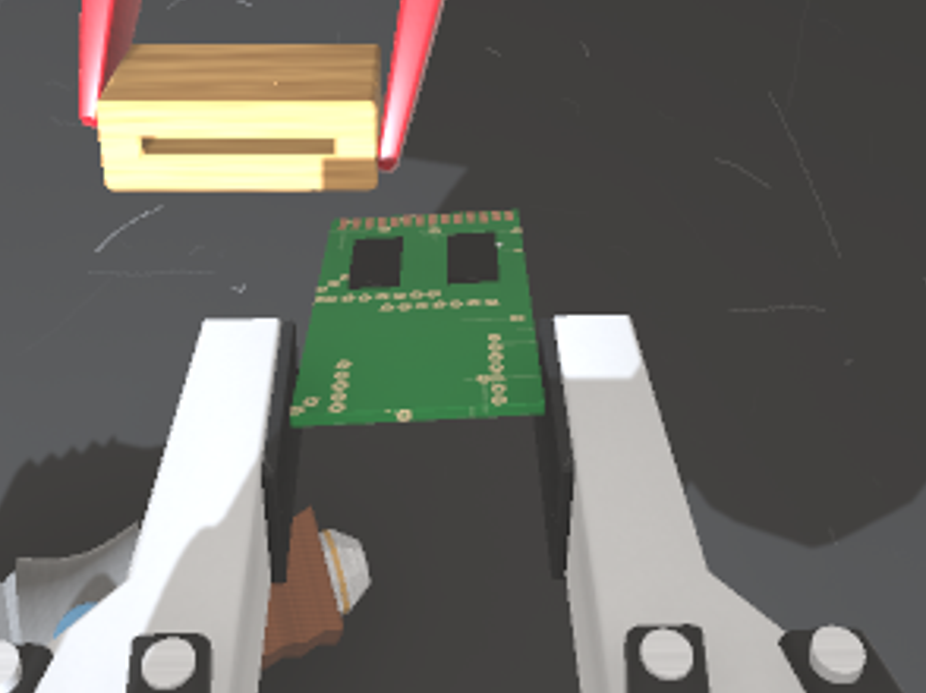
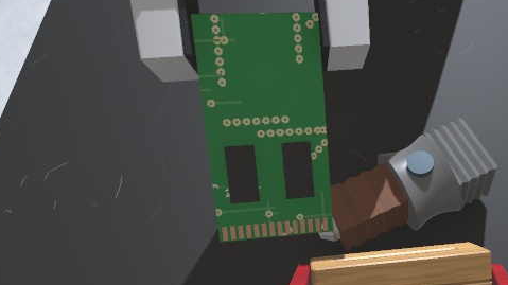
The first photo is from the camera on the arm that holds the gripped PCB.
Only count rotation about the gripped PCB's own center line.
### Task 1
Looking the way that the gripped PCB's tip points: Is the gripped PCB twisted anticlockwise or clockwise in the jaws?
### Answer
Anticlockwise
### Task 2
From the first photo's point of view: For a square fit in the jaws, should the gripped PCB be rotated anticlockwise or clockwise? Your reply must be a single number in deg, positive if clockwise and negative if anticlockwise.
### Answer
+3
